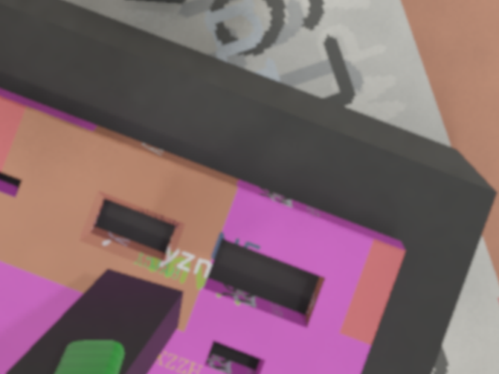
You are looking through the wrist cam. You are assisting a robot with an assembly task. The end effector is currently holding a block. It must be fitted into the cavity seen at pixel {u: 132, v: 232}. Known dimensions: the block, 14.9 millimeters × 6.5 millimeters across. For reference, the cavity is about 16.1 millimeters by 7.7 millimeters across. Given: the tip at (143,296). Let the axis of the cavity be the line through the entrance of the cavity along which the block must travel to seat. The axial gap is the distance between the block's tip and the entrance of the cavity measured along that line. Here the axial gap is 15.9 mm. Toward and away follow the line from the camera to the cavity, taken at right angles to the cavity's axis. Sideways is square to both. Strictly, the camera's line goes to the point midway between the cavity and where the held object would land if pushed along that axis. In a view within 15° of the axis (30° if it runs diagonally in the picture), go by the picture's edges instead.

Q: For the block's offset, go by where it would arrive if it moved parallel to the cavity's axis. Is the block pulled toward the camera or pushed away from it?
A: pushed
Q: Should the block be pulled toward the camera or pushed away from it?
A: pulled
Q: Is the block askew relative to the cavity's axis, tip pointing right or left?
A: right
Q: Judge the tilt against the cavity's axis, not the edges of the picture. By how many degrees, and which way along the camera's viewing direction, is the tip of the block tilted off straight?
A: 6° toward the camera
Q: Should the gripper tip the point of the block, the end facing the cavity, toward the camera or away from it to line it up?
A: Away from it
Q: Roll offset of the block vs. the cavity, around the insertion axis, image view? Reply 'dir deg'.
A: ccw 11
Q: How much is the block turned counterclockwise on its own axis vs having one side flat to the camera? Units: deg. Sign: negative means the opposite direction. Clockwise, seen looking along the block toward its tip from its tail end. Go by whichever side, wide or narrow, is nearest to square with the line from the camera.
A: 29
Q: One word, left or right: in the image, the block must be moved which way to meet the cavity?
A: left
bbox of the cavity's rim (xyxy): [88, 200, 175, 264]
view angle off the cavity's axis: 24 deg
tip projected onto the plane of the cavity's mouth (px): (156,257)
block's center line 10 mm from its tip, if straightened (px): (133,326)
